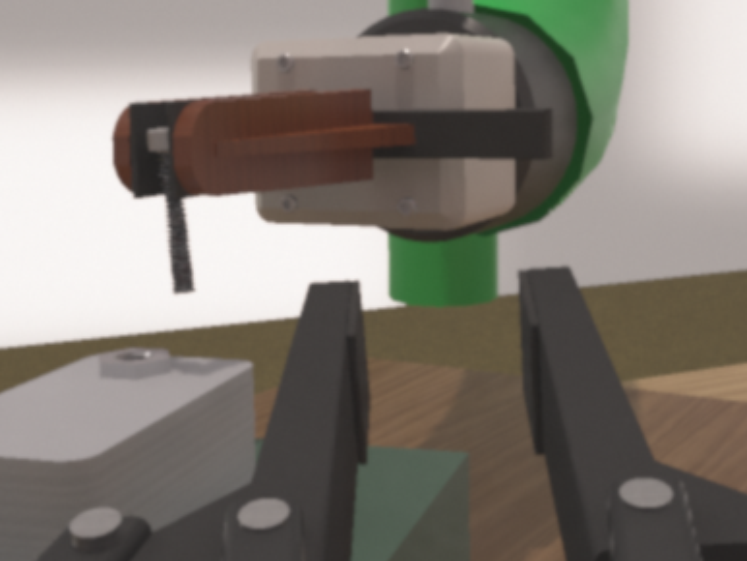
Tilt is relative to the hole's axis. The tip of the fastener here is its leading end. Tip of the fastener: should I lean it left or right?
Left.

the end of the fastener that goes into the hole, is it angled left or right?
right

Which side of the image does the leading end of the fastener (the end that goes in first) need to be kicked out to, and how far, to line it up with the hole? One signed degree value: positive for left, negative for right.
4°

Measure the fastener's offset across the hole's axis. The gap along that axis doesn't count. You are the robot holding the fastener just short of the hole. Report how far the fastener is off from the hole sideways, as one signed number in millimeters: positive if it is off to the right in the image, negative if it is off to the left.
+10 mm
